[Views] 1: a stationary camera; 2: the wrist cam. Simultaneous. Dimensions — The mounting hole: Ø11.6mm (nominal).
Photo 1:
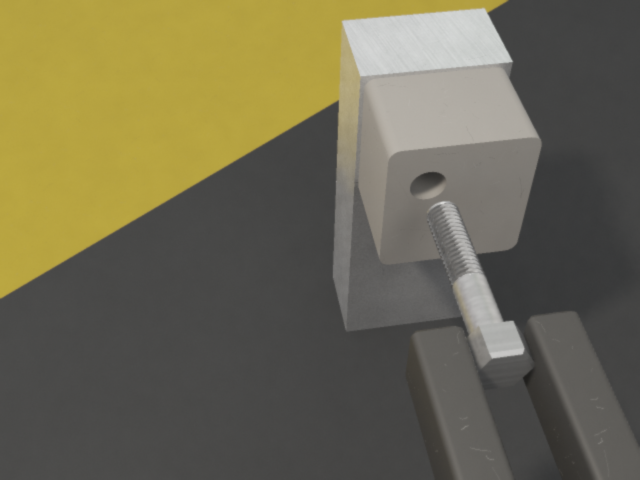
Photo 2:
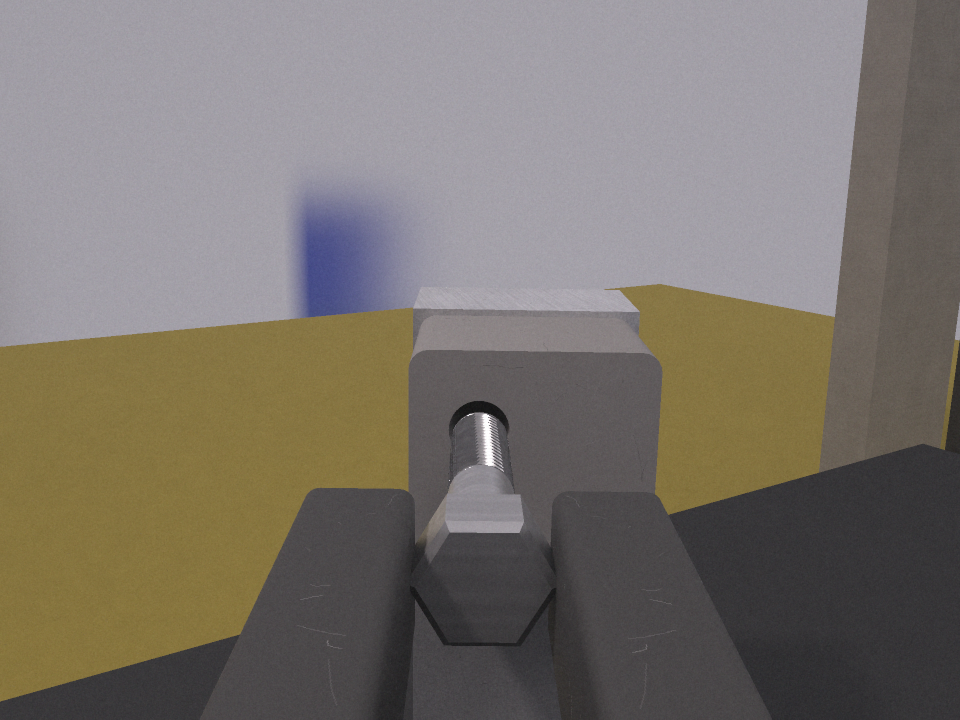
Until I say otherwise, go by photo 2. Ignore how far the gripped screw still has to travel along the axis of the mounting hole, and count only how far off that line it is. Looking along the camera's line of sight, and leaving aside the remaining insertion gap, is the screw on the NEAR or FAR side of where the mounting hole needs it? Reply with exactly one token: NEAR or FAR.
NEAR

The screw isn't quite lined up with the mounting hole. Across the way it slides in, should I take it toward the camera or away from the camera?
away

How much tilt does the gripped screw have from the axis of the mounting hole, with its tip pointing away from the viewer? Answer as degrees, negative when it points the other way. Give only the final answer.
1

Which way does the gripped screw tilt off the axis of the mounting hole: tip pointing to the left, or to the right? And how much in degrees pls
0°

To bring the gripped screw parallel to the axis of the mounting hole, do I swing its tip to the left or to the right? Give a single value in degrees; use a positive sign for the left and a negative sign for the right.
0
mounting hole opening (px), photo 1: (428, 185)
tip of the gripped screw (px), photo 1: (441, 212)
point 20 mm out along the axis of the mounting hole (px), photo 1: (445, 232)
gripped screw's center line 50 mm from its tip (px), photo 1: (493, 346)
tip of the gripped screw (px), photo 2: (479, 438)
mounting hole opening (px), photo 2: (479, 430)
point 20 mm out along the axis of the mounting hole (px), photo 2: (479, 465)
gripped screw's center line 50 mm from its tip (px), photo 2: (482, 558)
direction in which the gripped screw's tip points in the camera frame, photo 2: [-0.01, -0.22, 0.98]
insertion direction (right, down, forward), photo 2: [-0.01, -0.23, 0.97]
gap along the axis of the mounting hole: 15 mm
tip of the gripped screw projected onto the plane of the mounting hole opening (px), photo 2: (479, 414)
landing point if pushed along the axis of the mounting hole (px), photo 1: (429, 178)

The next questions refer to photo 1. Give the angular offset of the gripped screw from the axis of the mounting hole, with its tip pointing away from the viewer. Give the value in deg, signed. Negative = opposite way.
1

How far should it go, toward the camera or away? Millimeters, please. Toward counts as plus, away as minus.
-3 mm

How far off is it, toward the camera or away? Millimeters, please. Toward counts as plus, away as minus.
+3 mm
